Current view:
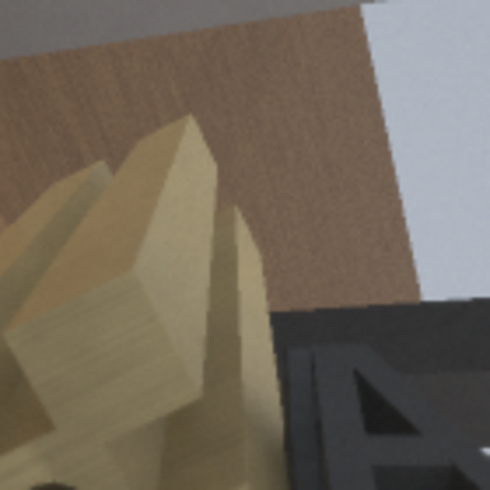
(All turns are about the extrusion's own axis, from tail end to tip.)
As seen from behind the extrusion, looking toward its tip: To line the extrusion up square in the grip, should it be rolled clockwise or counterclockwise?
Clockwise
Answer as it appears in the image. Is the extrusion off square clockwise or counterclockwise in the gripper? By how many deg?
26° counterclockwise
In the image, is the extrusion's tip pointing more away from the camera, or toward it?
Away
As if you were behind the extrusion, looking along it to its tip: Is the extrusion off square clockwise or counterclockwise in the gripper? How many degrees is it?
26° counterclockwise
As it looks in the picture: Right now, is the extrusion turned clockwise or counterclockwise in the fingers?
Counterclockwise
